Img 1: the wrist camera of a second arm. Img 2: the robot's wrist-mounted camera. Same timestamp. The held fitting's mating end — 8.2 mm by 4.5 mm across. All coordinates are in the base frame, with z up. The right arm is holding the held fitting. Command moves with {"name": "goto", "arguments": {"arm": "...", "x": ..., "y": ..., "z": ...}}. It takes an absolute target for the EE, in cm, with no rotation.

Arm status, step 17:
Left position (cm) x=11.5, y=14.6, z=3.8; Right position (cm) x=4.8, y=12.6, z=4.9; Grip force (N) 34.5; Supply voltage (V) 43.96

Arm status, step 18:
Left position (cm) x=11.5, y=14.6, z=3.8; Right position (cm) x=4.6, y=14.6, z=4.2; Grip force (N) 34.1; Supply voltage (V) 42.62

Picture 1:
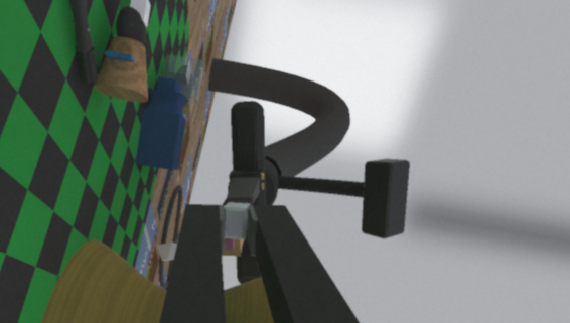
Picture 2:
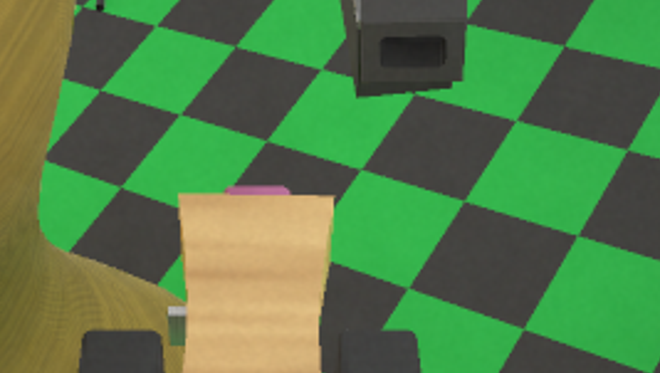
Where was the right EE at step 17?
x=4.8, y=12.6, z=4.9
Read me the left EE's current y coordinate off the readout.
14.6 cm
